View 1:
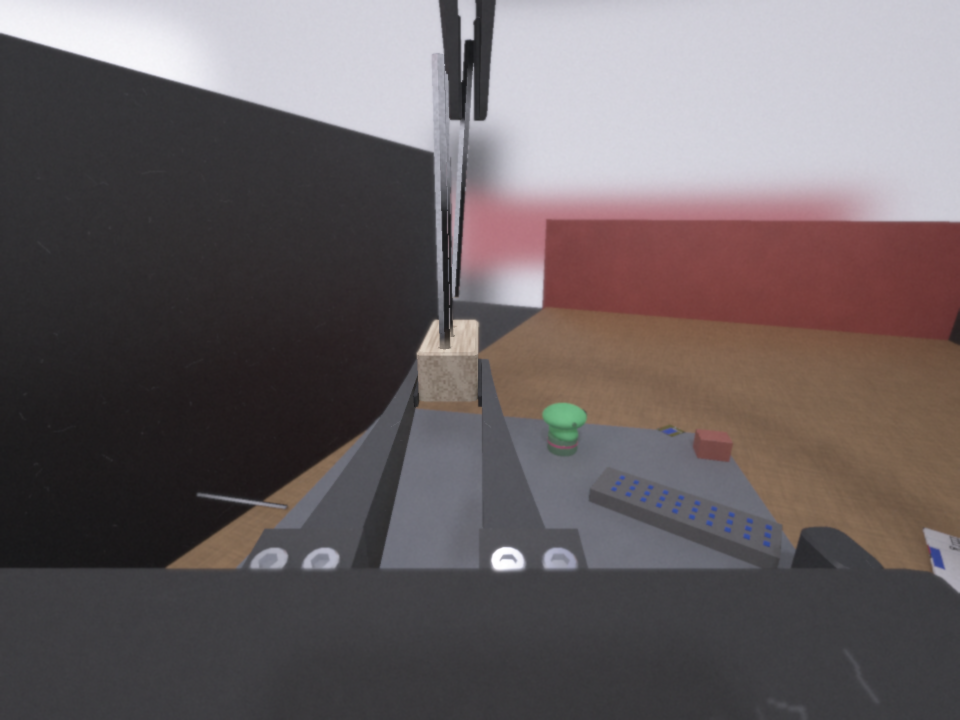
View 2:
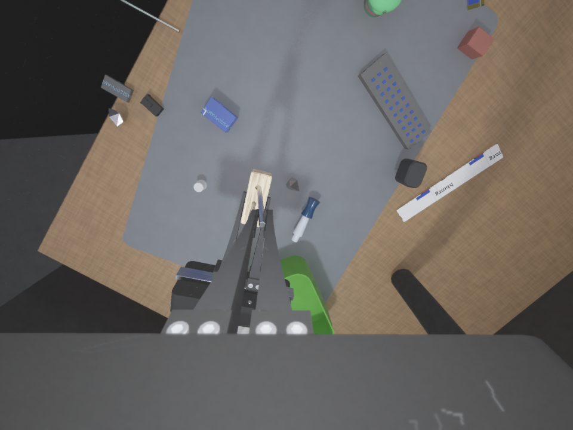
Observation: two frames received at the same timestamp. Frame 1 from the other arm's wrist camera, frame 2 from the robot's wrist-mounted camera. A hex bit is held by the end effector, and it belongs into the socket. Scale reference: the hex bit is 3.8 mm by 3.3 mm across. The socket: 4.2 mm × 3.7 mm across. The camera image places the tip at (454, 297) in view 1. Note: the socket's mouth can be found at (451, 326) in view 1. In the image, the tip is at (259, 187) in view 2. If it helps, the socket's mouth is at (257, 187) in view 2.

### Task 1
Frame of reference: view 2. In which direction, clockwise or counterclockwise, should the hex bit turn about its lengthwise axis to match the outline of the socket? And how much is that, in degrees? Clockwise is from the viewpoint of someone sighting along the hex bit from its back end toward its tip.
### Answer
Unclear from this view: probably between 39° clockwise and 16° counterclockwise. I'd look again from closer, or from another side.
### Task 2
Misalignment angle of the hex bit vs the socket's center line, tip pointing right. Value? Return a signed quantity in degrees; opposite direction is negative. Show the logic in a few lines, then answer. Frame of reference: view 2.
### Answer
Tip at (259, 187)
50 mm back along its center line: (260, 205)
If it were straight, that would be at (255, 204)
The difference has a component of 5.4 px right
At about 1.51 px/mm, that's 5.4 / 1.51 = 3.6 mm
Its back end leans asin(3.6 / 50) = 4° that way, so its tip points left
So: -4
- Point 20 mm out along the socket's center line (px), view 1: (450, 273)
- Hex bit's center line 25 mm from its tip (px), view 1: (458, 230)
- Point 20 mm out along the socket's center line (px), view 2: (256, 193)
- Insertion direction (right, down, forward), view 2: [-0.05, -0.32, 0.95]
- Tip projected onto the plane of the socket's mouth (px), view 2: (259, 184)
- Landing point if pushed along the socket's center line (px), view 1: (455, 324)
